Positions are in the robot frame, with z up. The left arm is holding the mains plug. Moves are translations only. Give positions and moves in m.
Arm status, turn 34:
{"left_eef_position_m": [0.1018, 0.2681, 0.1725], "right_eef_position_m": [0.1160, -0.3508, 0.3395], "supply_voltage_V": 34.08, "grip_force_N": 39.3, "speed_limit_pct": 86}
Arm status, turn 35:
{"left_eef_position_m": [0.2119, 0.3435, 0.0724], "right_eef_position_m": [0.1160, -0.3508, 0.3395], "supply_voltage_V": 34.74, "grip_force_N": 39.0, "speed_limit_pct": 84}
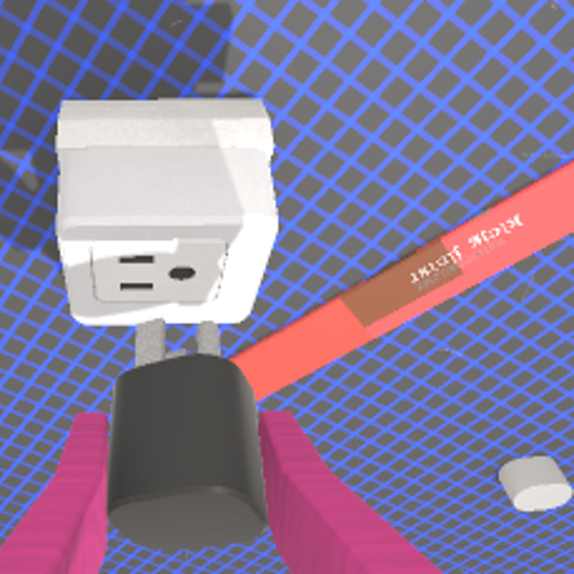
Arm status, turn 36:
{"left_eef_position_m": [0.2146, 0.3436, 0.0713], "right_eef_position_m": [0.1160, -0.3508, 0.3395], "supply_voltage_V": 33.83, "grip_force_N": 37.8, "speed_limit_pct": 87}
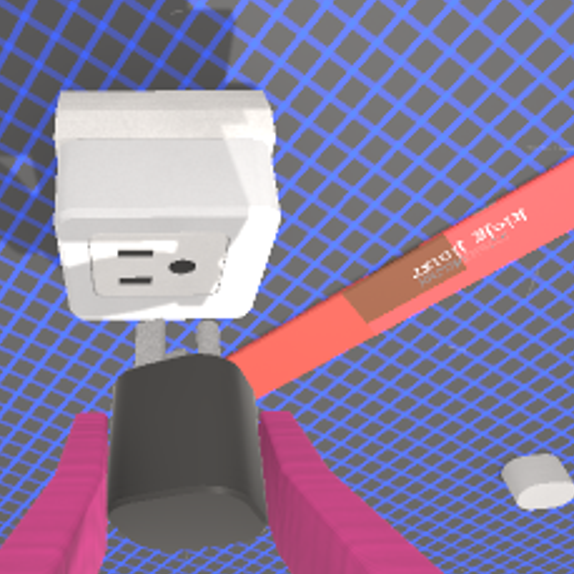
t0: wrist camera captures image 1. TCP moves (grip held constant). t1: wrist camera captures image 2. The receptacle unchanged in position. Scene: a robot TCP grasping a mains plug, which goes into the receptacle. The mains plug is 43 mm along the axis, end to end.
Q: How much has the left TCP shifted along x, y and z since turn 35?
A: [0.0027, 0.0001, -0.0011]

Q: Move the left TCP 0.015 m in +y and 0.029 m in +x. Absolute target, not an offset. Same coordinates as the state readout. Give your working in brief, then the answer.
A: Now at [0.2146, 0.3436, 0.0713]
Move by [0.0290, 0.0150, 0.0000]
x: 0.2146 + 0.0290 = 0.2436
y: 0.3436 + 0.0150 = 0.3586
z: 0.0713 + 0.0000 = 0.0713
Answer: [0.2436, 0.3586, 0.0713]

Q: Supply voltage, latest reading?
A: 33.83 V
